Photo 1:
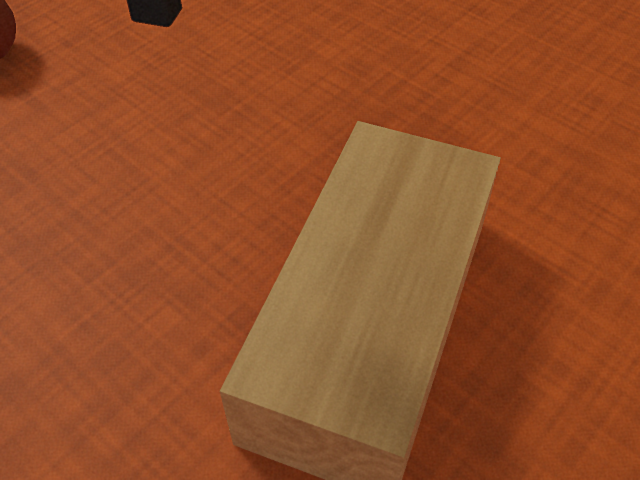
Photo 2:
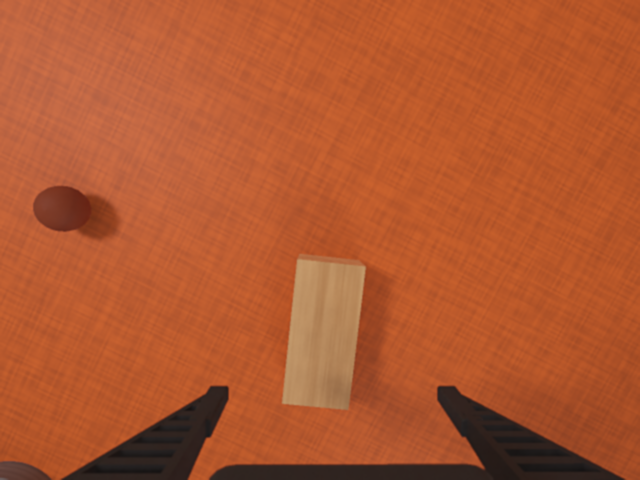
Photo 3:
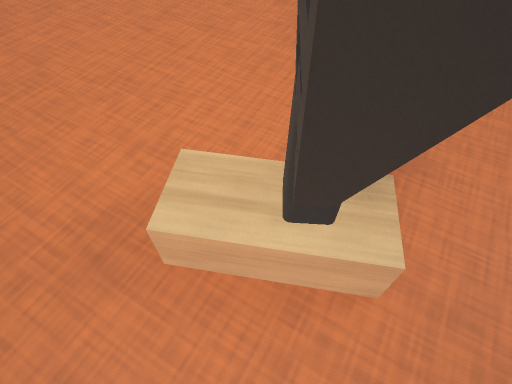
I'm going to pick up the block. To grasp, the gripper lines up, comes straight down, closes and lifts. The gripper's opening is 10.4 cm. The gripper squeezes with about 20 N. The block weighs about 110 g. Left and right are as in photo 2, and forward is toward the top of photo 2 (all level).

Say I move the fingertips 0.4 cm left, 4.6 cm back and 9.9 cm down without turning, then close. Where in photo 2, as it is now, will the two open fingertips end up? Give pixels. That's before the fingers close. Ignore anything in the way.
(257, 382) and (385, 382)

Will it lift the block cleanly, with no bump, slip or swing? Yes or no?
Yes
